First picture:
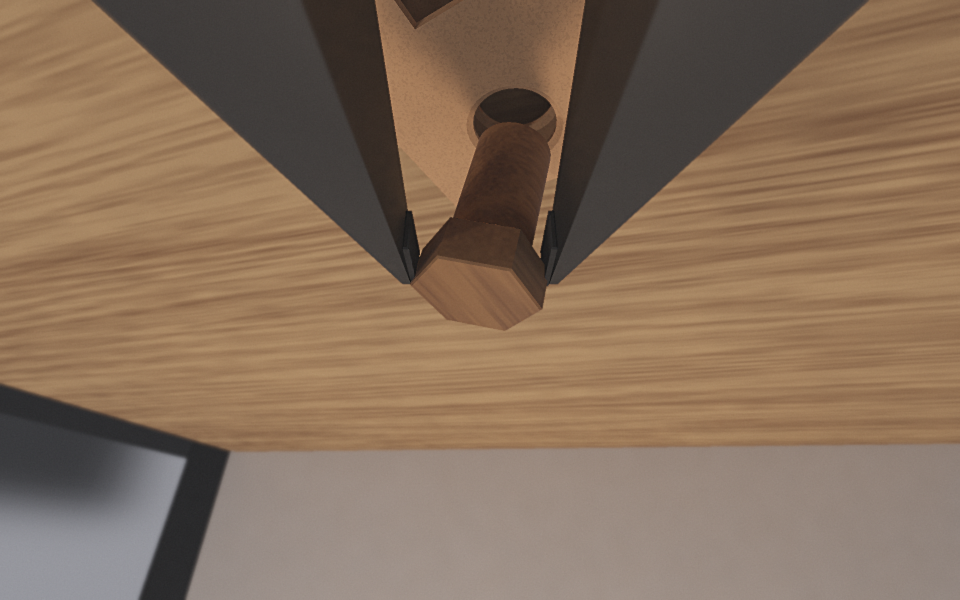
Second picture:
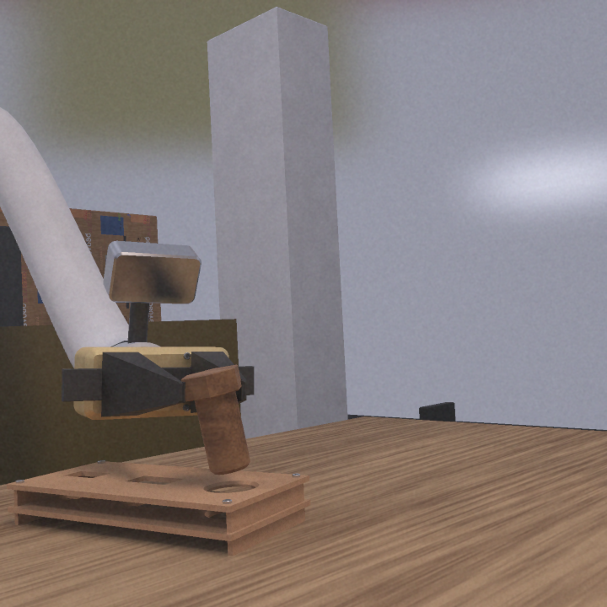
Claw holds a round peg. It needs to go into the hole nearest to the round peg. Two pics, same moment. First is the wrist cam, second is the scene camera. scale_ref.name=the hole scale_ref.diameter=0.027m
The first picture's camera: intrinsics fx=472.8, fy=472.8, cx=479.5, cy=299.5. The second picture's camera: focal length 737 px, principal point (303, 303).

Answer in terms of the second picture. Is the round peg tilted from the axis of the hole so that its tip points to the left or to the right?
Right

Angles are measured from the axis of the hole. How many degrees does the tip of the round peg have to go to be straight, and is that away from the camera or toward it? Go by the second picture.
2°, toward the camera

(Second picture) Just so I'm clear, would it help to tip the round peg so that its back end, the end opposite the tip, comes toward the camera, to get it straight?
No
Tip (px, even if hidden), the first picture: (514, 149)
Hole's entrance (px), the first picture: (514, 128)
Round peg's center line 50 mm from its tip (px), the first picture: (479, 279)
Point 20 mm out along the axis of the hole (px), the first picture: (513, 174)
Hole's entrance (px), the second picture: (231, 486)
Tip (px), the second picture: (231, 469)
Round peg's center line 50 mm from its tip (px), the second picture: (211, 381)
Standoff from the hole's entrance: 9.6 mm
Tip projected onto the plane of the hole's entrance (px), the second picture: (231, 486)
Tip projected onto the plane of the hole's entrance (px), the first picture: (515, 128)
